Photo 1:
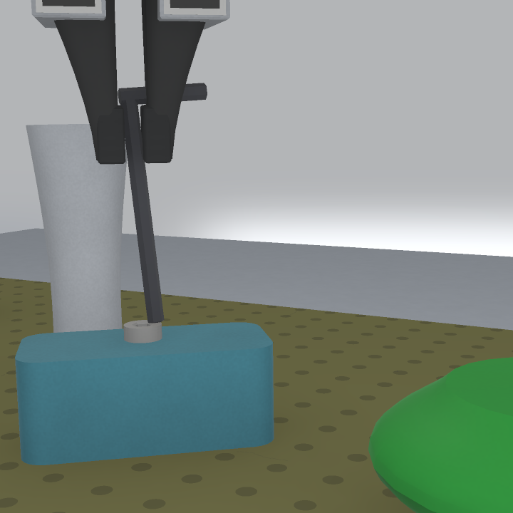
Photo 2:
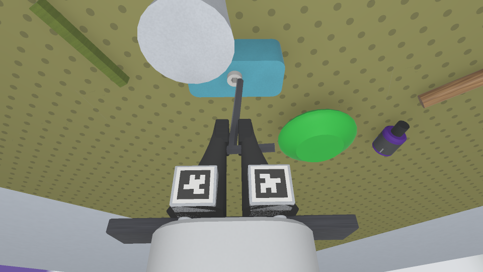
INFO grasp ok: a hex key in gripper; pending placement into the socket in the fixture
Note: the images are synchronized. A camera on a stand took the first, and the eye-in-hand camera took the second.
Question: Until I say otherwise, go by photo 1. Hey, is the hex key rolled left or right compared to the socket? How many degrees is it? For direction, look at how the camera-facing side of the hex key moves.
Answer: Can't tell exactly from this view: somewhere between 3.0° left and 25.0° right. A closer look or another angle would help.
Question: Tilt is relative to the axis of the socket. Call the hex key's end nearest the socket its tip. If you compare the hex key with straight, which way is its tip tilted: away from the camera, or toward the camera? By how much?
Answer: Toward the camera, 4.3 degrees
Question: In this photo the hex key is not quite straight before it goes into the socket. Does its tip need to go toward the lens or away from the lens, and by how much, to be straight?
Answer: Away from the lens, 4.3°
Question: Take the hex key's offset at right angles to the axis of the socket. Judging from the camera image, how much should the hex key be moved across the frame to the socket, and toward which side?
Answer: 4 mm toward the left
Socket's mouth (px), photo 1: (142, 324)
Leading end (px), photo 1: (156, 321)
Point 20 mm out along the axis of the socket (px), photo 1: (140, 253)
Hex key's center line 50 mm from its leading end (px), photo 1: (133, 142)
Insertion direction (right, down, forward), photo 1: [0.01, 0.99, 0.15]
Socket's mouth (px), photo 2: (234, 80)
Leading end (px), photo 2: (240, 80)
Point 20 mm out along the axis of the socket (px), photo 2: (234, 100)
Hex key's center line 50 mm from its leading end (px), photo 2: (234, 132)
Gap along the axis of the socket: 0 mm
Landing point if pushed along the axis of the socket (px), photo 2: (240, 80)
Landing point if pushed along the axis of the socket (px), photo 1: (156, 323)
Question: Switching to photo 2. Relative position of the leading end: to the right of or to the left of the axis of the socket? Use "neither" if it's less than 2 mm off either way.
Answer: Right
